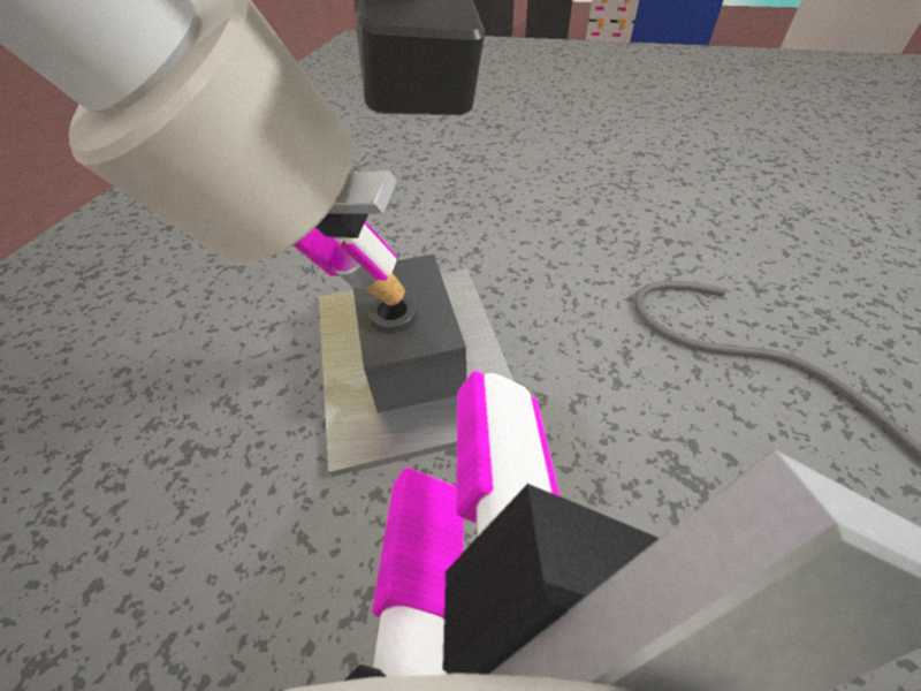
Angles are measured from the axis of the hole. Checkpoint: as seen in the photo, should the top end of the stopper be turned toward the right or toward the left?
right
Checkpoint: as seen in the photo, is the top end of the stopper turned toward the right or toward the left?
left
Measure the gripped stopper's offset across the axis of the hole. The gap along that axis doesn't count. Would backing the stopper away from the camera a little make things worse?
Yes
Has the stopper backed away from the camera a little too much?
Yes
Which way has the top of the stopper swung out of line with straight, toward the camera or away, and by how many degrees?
Toward the camera, 11°
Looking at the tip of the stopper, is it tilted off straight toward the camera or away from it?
Away
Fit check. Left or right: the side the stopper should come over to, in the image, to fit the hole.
Left
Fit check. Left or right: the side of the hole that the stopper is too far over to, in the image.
Right
